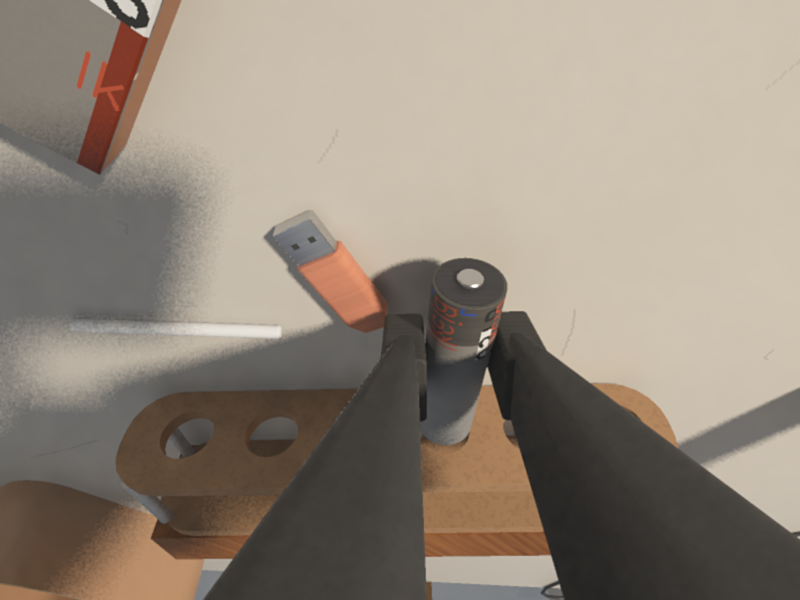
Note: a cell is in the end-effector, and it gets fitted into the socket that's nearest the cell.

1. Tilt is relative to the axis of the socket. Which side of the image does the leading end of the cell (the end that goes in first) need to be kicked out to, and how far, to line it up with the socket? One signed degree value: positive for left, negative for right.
-4°

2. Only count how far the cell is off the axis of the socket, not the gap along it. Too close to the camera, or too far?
Too close.
